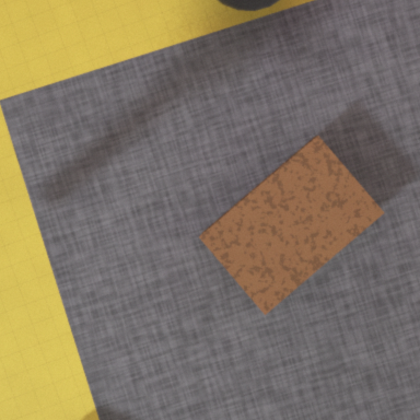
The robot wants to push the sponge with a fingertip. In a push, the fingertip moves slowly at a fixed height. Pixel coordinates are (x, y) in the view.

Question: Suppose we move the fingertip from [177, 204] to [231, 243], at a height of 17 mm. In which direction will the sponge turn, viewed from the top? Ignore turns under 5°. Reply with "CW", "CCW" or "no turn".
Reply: CCW
